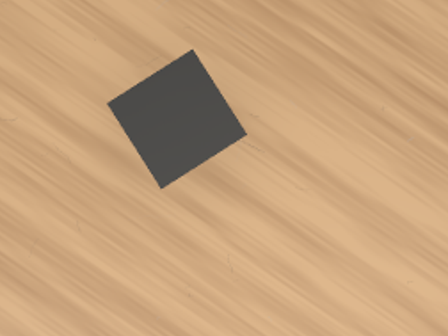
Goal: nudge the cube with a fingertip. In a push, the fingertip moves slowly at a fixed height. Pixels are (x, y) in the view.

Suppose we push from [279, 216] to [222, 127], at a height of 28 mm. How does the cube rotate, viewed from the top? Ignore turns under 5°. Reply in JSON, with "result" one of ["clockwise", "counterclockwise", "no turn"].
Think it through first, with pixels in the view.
In the view, it goes mostly up.
The center of mass is at [179, 121].
The push's line passes right of the center of mass.
Pushing up, right of the center of mass, turns it counterclockwise.
Answer: {"result": "counterclockwise"}
